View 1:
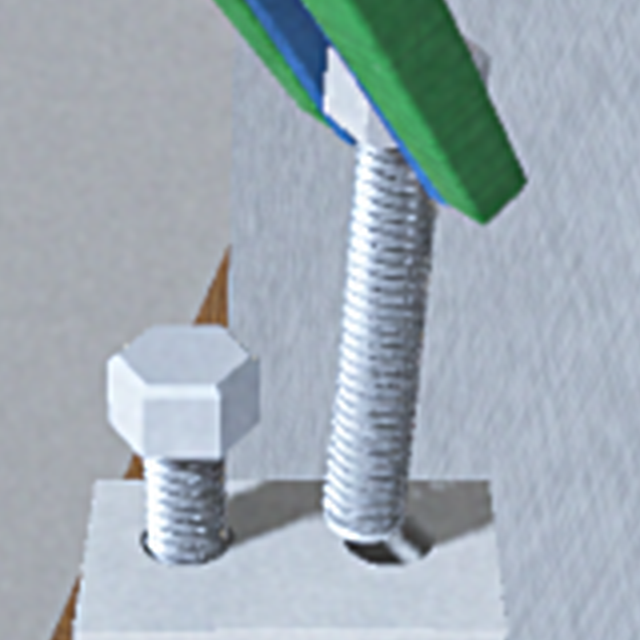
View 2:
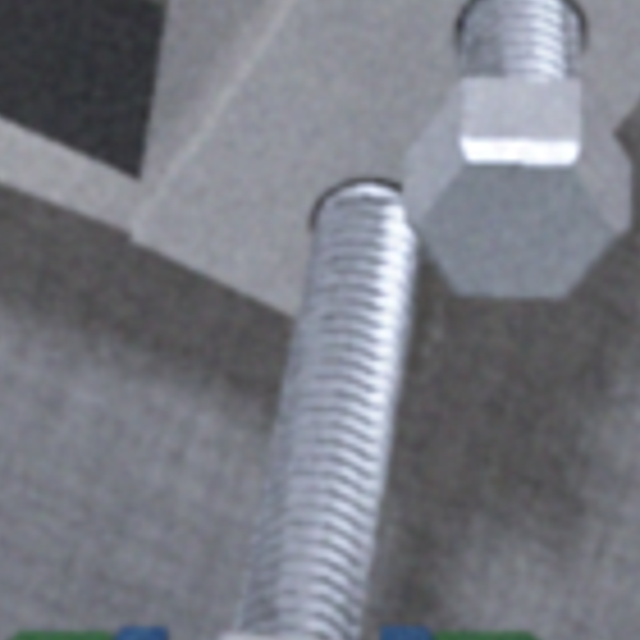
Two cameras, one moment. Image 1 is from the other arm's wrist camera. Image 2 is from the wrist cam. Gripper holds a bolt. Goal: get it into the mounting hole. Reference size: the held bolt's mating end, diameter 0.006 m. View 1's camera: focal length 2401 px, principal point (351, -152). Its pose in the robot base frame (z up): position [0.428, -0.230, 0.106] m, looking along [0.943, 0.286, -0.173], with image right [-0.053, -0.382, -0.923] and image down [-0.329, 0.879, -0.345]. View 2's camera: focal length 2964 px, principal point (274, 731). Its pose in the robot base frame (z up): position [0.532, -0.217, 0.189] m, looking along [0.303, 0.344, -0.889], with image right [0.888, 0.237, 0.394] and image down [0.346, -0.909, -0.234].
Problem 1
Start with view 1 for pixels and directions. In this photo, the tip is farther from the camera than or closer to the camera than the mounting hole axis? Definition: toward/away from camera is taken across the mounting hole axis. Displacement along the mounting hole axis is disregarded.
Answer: Closer
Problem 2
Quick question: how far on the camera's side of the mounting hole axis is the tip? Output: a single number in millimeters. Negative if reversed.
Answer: 1
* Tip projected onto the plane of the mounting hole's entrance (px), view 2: (374, 196)
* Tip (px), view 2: (372, 225)
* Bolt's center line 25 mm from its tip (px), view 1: (393, 216)
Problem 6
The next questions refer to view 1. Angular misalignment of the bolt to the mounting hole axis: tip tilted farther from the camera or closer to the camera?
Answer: Farther
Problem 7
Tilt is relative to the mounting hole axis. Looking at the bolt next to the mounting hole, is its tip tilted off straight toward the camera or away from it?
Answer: Its tip is tilted off away from the camera.
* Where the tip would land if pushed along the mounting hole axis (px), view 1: (363, 546)
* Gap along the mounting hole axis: 2 mm
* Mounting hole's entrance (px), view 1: (389, 538)
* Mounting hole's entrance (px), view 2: (371, 227)
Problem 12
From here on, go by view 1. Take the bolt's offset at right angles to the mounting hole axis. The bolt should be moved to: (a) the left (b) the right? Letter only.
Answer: b
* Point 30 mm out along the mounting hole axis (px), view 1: (395, 167)
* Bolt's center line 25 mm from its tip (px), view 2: (307, 577)
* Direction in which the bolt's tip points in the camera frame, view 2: [0.14, -0.77, 0.62]
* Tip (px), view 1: (364, 518)
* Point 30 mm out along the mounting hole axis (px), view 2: (339, 636)
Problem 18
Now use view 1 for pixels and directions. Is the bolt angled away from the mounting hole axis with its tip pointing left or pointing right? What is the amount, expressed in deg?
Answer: Left, 4°
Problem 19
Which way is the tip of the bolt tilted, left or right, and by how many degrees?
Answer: Left, 4 degrees
